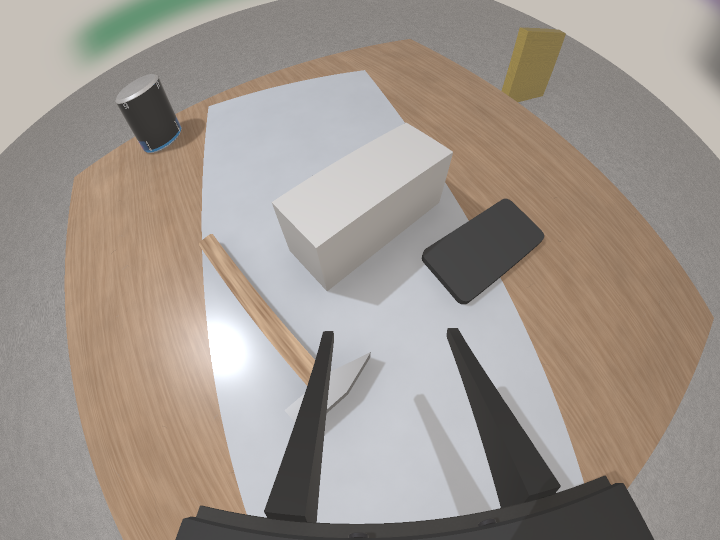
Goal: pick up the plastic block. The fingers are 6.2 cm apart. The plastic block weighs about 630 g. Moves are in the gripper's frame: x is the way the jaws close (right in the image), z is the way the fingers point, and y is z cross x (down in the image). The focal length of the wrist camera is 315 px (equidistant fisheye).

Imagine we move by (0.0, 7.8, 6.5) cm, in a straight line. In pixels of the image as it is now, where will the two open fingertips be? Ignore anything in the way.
(344, 368) and (417, 366)

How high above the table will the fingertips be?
-0.4 cm

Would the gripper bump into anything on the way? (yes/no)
yes

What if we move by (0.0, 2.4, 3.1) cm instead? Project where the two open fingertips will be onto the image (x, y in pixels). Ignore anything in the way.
(339, 339) and (432, 337)

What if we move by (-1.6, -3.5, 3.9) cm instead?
(310, 250) and (411, 249)

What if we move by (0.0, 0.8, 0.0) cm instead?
(334, 347) and (445, 344)

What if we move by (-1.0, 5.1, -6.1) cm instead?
(312, 482) and (437, 479)

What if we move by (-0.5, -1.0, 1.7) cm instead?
(325, 304) and (433, 302)

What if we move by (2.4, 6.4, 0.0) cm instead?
(376, 413) and (468, 407)

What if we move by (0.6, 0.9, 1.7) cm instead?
(346, 331) and (447, 328)

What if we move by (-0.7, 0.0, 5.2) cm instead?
(329, 293) and (419, 291)
